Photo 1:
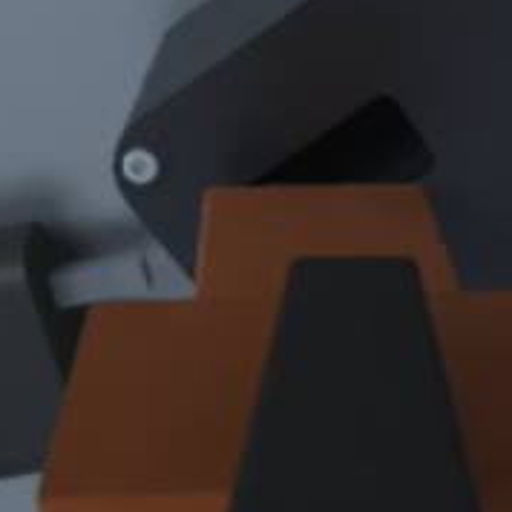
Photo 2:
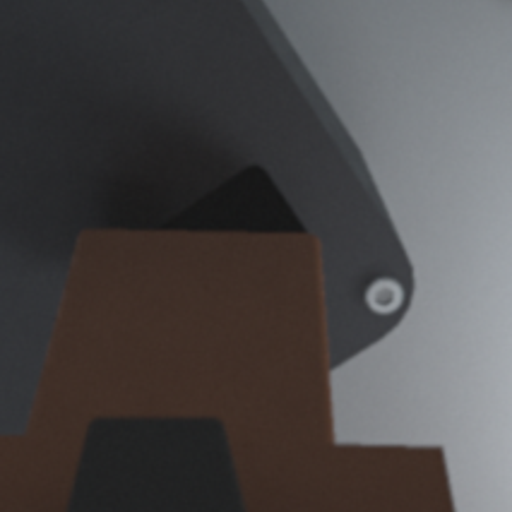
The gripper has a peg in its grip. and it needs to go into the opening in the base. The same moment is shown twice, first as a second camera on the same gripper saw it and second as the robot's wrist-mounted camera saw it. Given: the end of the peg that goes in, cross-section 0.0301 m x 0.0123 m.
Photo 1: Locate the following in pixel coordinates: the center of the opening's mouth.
x=324, y=187
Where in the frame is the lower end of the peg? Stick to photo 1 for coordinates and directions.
x=315, y=225
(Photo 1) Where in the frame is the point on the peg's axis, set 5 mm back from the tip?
x=316, y=237
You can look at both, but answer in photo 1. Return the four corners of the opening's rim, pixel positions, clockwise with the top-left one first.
x=209, y=210, x=387, y=89, x=441, y=164, x=265, y=279
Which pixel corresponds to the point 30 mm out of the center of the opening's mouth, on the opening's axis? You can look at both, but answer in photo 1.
x=320, y=273
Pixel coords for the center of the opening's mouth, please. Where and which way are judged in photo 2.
x=187, y=267
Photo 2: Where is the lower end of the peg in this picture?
x=198, y=274
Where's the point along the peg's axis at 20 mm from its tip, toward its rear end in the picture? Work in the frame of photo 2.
x=192, y=341
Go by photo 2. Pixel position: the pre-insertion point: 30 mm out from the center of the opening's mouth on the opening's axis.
x=192, y=350
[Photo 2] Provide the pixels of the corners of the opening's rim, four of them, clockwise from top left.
x=62, y=292, x=258, y=158, x=314, y=241, x=121, y=369
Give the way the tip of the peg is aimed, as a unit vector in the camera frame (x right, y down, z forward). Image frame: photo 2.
[0.06, -0.52, 0.85]
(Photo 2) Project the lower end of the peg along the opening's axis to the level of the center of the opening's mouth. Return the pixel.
x=196, y=251
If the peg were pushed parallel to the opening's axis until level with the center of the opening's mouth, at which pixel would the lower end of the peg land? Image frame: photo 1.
x=316, y=201
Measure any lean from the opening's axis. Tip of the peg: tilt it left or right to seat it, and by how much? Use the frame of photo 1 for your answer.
Right by 3°
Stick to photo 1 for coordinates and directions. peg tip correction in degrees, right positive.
3
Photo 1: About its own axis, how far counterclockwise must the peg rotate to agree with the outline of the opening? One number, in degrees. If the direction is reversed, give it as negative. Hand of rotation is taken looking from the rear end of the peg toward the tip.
35
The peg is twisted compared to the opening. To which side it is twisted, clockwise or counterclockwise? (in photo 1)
Clockwise
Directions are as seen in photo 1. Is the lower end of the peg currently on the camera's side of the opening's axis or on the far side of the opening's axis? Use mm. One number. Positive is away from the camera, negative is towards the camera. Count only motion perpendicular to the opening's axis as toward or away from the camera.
2
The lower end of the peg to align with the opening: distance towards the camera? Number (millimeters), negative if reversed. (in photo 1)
2
